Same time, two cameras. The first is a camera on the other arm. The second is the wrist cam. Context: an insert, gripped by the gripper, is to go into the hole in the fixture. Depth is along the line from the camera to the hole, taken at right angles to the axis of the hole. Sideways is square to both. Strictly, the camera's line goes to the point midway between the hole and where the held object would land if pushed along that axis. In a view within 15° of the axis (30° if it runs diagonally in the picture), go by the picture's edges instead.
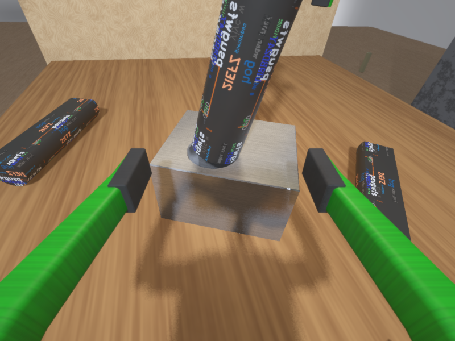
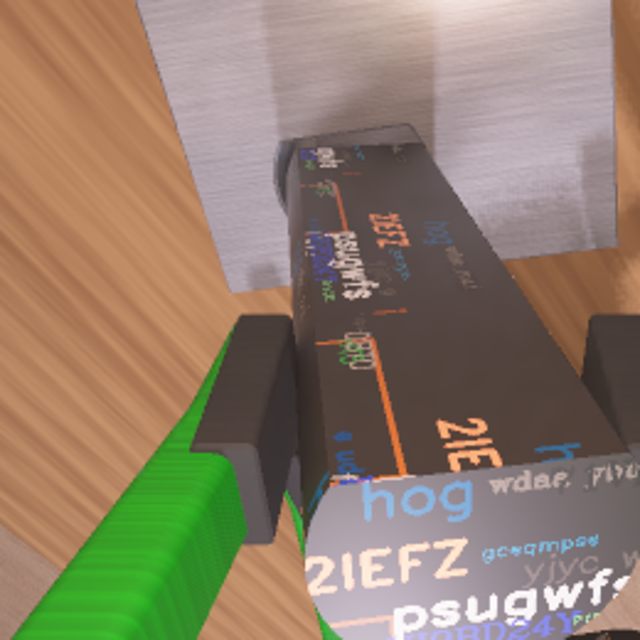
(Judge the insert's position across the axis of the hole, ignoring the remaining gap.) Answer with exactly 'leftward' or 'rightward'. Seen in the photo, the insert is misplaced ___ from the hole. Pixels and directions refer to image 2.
rightward
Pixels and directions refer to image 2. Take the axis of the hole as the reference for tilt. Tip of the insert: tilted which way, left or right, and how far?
9.9° to the left
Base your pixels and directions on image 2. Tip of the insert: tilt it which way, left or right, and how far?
9.9° to the right
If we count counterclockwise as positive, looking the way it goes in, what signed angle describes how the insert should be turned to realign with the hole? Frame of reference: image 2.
8.2°
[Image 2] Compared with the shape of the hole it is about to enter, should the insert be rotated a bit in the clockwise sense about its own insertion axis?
No
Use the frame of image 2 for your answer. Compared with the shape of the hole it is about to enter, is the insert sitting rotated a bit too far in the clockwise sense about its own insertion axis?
Yes
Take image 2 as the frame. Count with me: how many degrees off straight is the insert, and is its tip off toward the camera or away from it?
7.7 degrees, away from the camera.
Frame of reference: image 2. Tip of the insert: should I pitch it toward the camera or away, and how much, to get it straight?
Toward, 7.7°
